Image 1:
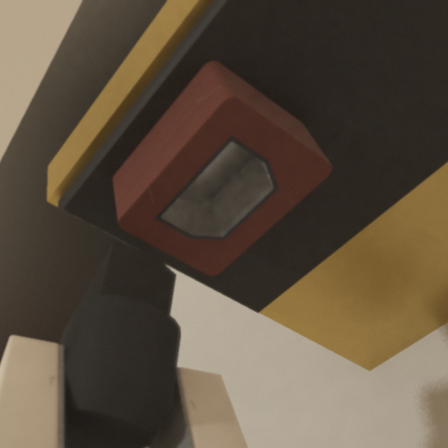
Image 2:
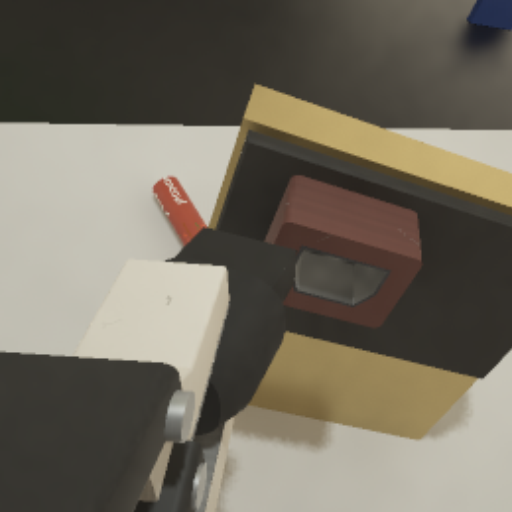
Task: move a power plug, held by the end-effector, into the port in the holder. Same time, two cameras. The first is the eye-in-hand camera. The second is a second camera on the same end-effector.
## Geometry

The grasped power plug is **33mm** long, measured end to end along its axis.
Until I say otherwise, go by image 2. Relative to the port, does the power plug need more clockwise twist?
Yes.

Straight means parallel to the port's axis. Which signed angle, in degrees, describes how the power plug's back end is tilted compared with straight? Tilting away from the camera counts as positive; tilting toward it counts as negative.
-9.7°

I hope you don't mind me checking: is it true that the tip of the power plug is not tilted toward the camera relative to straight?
Yes

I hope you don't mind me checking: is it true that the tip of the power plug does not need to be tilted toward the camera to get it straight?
No

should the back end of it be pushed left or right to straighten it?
right

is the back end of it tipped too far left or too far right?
left

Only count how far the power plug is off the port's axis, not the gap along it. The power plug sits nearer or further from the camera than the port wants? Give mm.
Nearer, 11.7 mm.

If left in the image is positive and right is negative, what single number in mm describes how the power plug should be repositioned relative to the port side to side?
-19.1 mm

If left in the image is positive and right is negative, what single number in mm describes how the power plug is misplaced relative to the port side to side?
+19.1 mm

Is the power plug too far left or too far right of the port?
left
